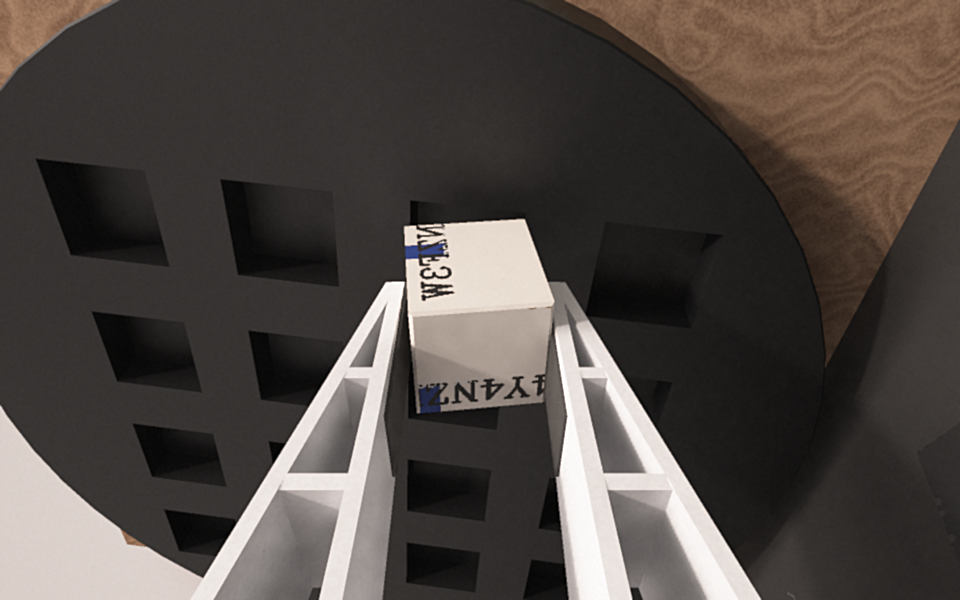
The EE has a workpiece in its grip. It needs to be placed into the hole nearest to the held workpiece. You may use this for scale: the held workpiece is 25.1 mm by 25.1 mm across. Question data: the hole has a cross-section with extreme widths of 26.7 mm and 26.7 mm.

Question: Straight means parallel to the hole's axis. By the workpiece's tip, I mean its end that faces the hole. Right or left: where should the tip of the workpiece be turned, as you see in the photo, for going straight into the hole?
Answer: right
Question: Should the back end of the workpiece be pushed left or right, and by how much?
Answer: Left, 13°
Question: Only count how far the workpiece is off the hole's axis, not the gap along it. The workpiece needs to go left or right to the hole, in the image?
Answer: Left
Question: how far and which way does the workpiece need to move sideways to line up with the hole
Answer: 1.0 mm left
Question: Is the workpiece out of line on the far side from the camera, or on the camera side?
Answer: On the camera side, 3.6 mm.
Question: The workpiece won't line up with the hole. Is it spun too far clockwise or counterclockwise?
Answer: It's spun 4° too far counterclockwise.
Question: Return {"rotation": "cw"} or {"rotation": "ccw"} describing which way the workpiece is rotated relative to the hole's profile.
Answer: {"rotation": "ccw"}
